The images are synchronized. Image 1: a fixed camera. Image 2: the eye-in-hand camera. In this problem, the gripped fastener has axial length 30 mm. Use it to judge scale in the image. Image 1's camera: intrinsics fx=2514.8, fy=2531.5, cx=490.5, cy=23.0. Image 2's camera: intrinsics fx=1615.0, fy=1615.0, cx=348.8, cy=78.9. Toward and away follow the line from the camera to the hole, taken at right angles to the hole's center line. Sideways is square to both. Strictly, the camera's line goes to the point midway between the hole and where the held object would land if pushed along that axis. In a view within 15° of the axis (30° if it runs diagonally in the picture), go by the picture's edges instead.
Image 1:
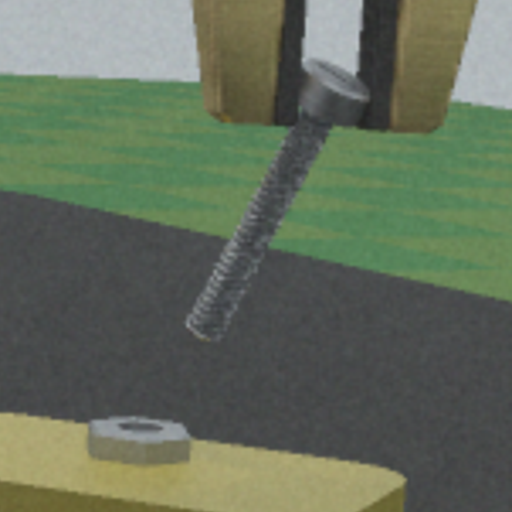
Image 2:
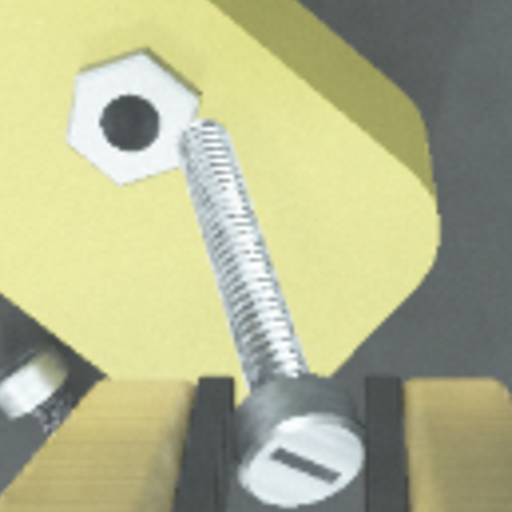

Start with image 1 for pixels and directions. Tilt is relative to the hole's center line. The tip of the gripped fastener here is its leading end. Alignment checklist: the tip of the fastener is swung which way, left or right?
left

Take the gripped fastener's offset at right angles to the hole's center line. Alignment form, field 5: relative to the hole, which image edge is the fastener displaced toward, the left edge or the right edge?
Right edge

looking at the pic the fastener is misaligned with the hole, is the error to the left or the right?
to the right

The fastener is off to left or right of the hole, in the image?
Right

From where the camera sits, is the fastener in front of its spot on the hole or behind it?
behind

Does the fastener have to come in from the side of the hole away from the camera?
Yes

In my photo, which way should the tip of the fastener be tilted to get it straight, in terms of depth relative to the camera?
Toward the camera

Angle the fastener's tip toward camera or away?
toward

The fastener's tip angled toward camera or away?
away
